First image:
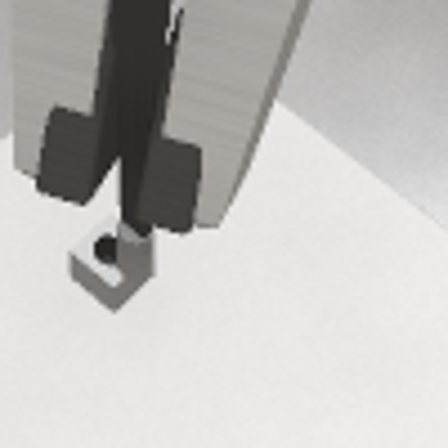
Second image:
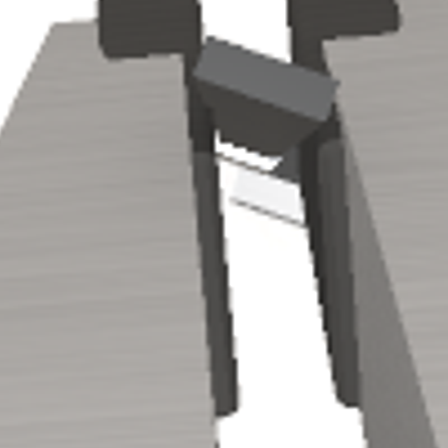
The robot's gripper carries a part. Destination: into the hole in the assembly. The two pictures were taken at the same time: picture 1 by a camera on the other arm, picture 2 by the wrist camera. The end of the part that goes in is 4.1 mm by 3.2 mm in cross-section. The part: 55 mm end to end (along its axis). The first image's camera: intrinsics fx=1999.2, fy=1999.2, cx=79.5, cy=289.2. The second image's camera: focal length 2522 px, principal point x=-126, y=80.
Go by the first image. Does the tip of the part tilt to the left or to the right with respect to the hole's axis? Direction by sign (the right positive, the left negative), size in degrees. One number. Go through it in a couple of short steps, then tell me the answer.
Tip at x=135, y=265
30 mm back along its center line: x=138, y=113
If it were straight, that would be at x=136, y=117
The difference has a component of 1.5 px to the right
At about 10.2 px/mm, that's 1.5 / 10.2 = 0.1 mm
Its upper end leans asin(0.1 / 30) = 0° that way
Answer: 0
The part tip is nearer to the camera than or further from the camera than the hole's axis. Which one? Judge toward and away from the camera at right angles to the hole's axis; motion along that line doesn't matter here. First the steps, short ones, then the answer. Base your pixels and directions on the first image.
Tip at x=135, y=265, hole at x=112, y=249
Gap along the axis ≈ 0.2 mm
Pushed straight in, it lands at x=135, y=266
Its miss has a component of 16.7 px nearer to the camera
Scale that way ≈ 7.83 px/mm
Offset = 16.7 / 7.83 = 2.1 mm
Answer: Nearer
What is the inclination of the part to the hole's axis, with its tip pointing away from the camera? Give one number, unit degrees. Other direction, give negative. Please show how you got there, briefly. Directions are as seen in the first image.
If it were straight, the part would be seen about 29° from end-on
It's seen about 30° from end-on
Its upper end leans 30 - 29 = 1° further from the camera, so its tip points nearer to the camera
Answer: -1
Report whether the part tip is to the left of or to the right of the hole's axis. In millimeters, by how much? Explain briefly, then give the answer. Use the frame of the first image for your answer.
Tip at x=135, y=265, hole at x=112, y=249
Gap along the axis ≈ 0.2 mm
Pushed straight in, it lands at x=135, y=266
Its miss has a component of 22.8 px to the right
Scale that way ≈ 8.97 px/mm
Offset = 22.8 / 8.97 = 2.5 mm
Answer: Right, 2.5 mm
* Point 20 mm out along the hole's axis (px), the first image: x=111, y=154
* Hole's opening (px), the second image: x=297, y=165
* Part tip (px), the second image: x=247, y=150
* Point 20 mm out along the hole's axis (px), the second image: x=308, y=141
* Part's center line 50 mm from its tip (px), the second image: x=264, y=87
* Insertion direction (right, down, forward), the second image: [0.13, 0.10, 0.99]
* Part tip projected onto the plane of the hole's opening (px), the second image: x=247, y=151
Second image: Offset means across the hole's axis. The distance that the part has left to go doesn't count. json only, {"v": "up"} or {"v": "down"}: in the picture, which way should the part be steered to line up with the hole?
{"v": "down"}
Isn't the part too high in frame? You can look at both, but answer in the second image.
Yes
